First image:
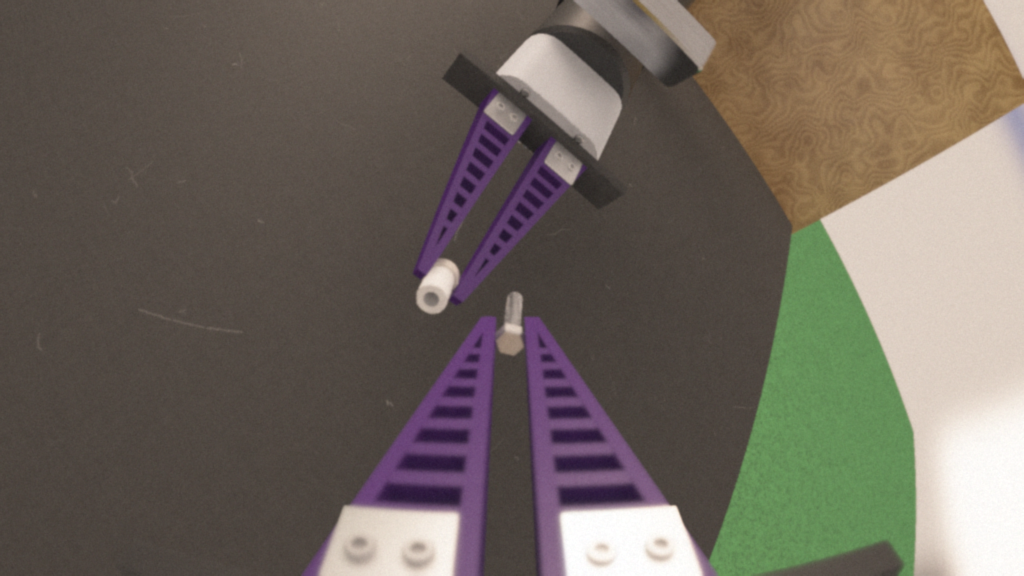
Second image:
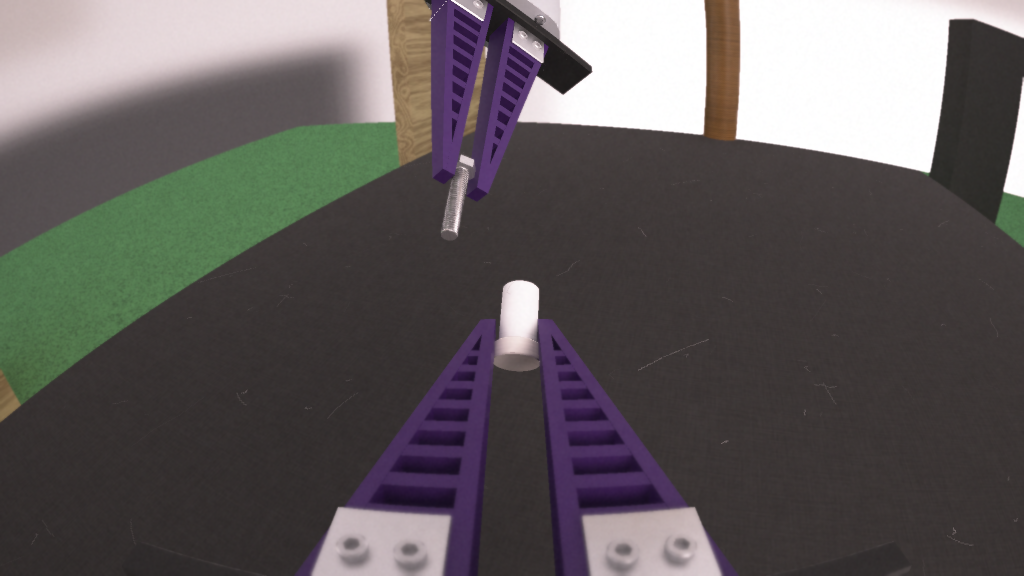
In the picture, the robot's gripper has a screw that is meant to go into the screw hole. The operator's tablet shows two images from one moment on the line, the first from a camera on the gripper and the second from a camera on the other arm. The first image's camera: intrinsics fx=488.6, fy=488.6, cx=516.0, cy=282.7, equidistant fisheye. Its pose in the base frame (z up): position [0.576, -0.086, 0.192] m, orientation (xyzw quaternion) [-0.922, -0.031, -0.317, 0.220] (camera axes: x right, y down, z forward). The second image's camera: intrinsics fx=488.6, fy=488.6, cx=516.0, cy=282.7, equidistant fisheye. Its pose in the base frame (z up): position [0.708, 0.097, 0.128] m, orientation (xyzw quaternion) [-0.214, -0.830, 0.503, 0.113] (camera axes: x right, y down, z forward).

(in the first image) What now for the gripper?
Swing the screw's back end 3° to the near side, pivoting on its tip. Move the screw 27.2 mm left and 9.2 mm to the far side. Then guide it straight in.
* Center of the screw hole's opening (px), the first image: x=431, y=299
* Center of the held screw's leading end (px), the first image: x=514, y=298
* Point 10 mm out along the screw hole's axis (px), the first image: x=426, y=311
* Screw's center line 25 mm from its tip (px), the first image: x=510, y=336
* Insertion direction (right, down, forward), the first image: [0.01, -0.36, 0.93]
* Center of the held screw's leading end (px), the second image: x=448, y=235
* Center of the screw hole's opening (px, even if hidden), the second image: x=521, y=289
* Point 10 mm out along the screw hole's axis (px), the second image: x=522, y=261
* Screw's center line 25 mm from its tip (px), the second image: x=461, y=173
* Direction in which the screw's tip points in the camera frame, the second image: [-0.06, 0.83, -0.56]
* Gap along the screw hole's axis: 4.1 mm
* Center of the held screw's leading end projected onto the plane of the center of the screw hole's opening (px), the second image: x=446, y=247
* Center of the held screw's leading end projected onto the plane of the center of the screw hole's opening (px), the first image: x=515, y=293
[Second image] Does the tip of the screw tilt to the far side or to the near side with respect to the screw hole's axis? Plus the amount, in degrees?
Near side, 3°
